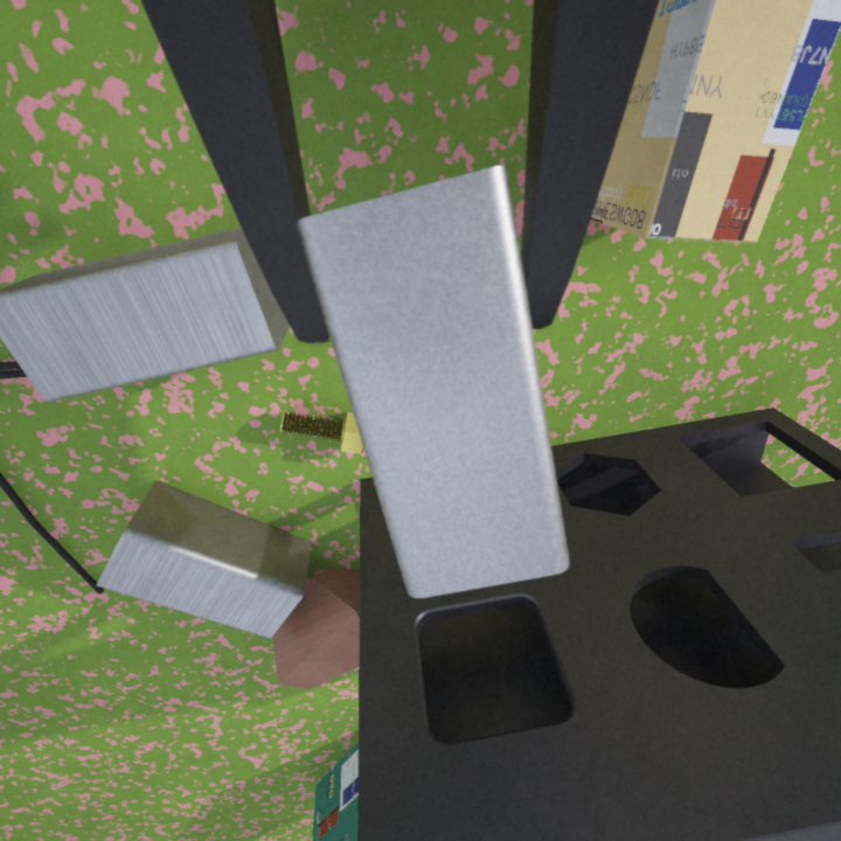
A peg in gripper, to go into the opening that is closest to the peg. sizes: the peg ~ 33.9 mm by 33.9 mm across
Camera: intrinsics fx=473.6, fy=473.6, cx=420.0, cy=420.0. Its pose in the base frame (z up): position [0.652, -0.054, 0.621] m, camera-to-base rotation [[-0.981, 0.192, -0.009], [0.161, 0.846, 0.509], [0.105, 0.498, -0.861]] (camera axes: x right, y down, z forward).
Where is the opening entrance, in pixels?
[487, 659]
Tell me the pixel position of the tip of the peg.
[480, 537]
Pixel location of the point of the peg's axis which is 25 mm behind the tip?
[458, 440]
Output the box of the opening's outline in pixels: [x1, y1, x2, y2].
[414, 592, 580, 745]
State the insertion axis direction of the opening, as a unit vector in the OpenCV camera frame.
[0.13, 0.85, 0.51]
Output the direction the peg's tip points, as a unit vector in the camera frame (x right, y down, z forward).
[0.23, 0.92, 0.33]
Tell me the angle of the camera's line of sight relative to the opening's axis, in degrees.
32
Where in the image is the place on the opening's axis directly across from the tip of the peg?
[475, 539]
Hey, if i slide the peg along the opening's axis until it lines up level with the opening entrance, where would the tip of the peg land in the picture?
[491, 656]
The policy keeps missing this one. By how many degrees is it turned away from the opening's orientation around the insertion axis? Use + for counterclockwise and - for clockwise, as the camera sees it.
-6°
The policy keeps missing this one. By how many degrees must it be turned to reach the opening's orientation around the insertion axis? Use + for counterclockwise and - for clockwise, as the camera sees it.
6°
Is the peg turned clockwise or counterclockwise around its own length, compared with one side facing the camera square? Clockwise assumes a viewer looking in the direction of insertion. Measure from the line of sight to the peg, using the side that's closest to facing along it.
clockwise
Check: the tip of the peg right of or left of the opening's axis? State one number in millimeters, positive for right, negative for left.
1
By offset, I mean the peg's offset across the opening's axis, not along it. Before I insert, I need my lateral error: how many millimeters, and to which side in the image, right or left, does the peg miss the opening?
1 mm, right
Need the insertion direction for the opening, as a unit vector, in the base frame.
[0.03, 1.00, 0.00]
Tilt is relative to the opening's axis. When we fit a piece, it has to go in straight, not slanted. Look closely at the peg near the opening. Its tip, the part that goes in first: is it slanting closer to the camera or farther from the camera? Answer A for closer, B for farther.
A
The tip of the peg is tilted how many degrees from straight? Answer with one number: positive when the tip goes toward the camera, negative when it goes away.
+11°
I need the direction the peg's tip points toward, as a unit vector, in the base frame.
[-0.06, 0.98, 0.20]
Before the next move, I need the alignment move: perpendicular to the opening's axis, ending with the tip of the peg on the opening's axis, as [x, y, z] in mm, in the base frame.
[1.3, 0.0, 0.5]
